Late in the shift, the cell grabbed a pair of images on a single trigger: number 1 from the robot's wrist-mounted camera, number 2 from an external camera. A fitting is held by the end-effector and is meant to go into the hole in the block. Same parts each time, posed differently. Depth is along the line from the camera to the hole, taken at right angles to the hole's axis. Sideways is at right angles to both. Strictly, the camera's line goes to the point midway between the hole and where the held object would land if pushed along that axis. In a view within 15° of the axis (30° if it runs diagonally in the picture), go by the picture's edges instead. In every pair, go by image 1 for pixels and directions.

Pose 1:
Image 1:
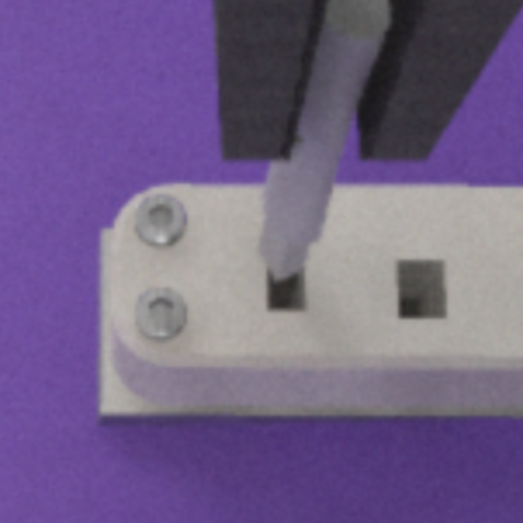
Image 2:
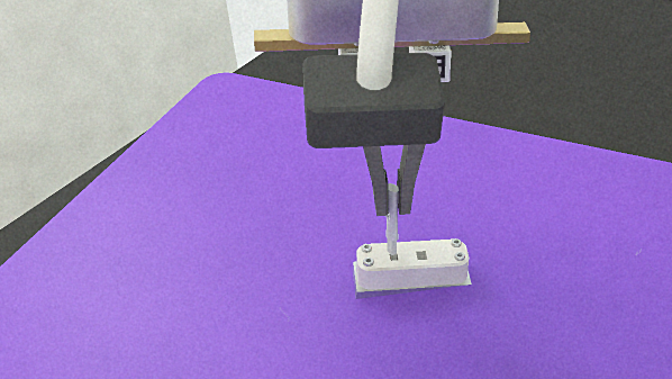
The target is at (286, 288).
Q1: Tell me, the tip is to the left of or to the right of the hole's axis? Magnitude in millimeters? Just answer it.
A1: left, 1.7 mm

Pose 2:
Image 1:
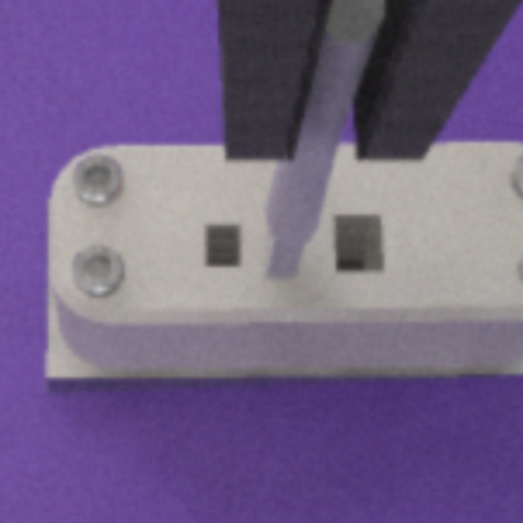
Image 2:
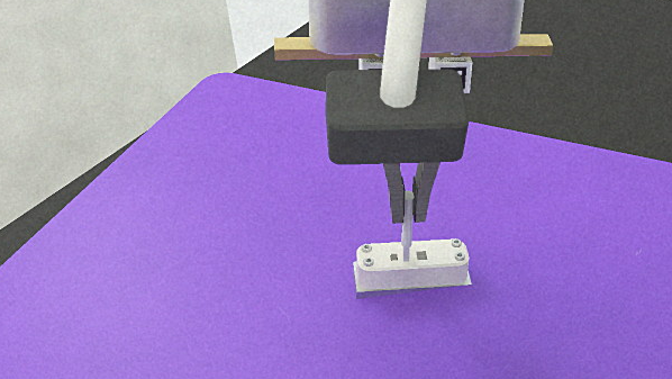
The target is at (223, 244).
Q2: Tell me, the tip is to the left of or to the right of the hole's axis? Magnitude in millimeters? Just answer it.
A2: right, 6.4 mm

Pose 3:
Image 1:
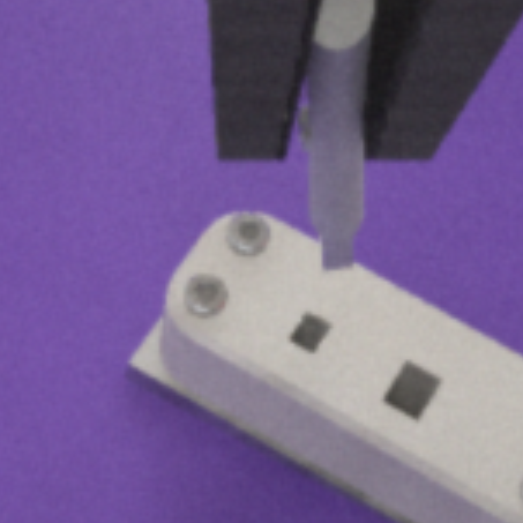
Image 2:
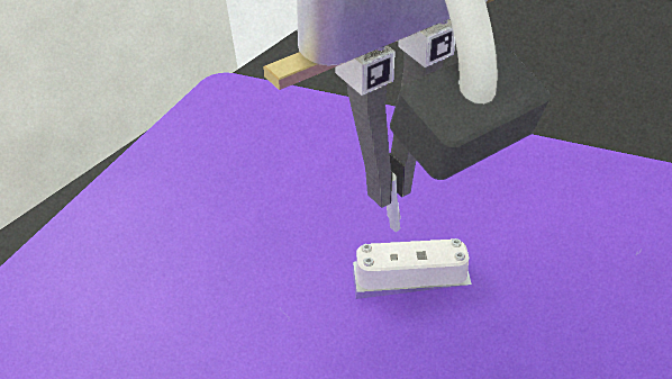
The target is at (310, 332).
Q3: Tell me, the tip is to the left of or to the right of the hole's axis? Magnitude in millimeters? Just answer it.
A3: left, 0.8 mm

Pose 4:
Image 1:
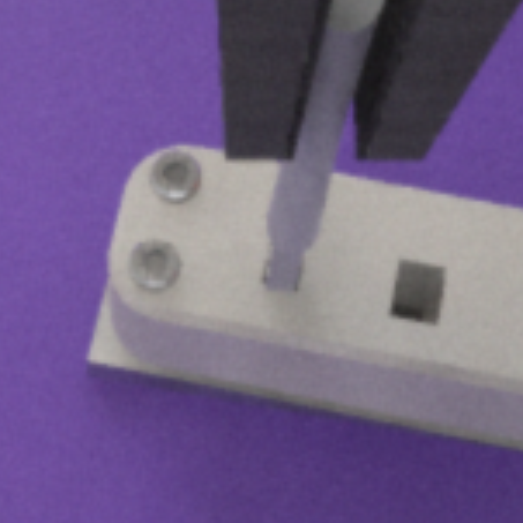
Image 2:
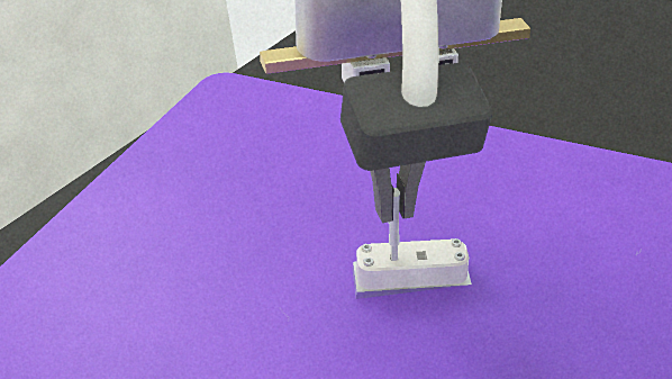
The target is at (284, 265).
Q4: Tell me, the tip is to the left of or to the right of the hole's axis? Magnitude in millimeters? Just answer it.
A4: left, 0.1 mm

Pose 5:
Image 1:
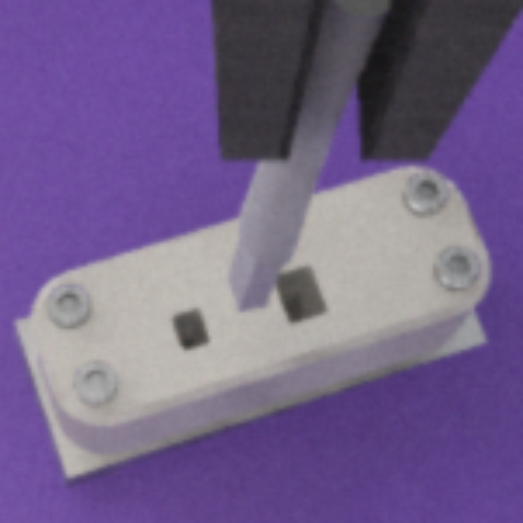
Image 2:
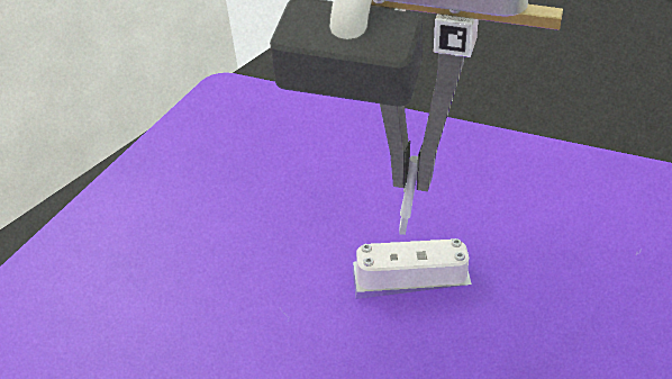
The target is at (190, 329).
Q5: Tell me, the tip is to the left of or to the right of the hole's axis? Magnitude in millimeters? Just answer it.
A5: right, 5.6 mm
